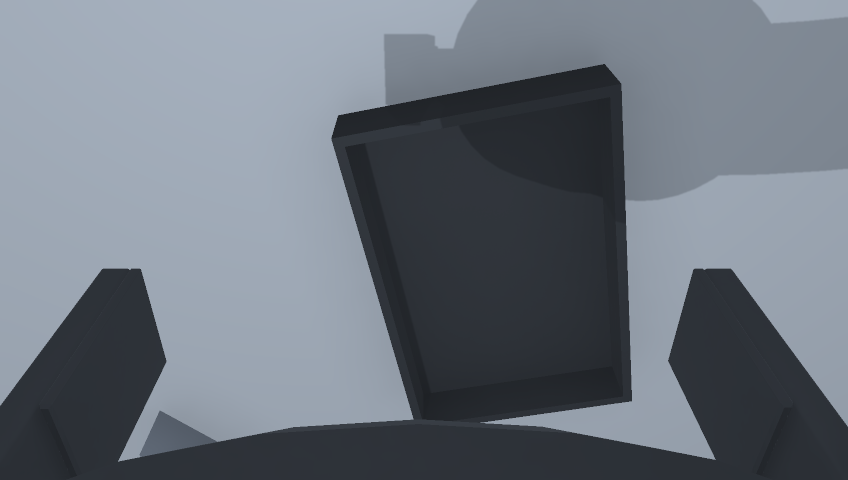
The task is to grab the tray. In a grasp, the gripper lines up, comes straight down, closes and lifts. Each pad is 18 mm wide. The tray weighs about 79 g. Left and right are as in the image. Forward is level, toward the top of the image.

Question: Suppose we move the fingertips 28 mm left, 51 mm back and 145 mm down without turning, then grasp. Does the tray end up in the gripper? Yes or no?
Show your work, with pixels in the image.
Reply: Open fingertips: [245, 183] and [447, 183]
Their height above the table: 16 mm
Way in: clear.
The fingers overlap it by 7 mm from their tips.
Width at the pads: 7 mm
Once gripped, the pads press on it head-on.
Weight: about 79 g
Center of mass: [497, 265], 74 mm horizontally from the middle of where it's gripped
The pads can hold that.
Answer: Yes
